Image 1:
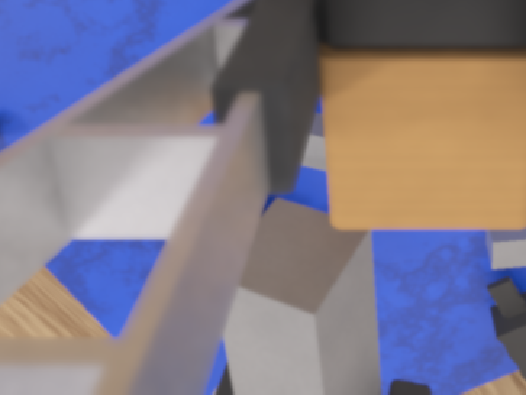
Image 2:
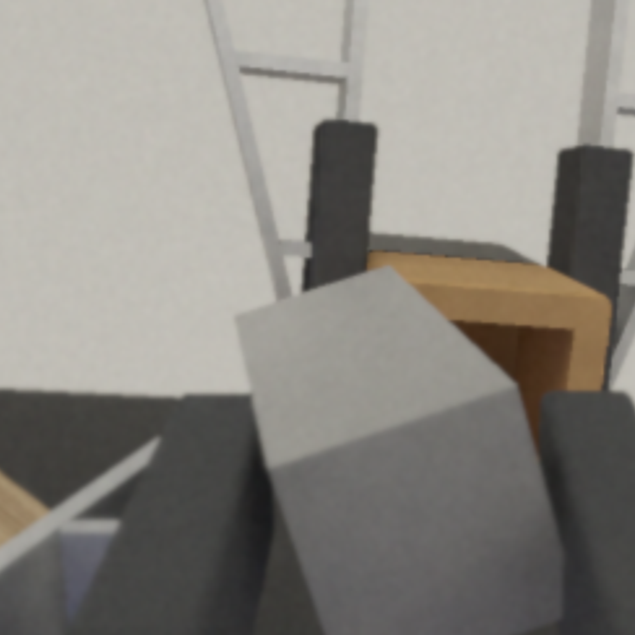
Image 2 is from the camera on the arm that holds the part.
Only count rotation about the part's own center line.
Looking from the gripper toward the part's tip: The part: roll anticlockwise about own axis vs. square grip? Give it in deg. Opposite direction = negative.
16
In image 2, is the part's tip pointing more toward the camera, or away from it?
away
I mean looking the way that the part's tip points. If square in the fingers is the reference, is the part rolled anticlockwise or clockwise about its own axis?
anticlockwise
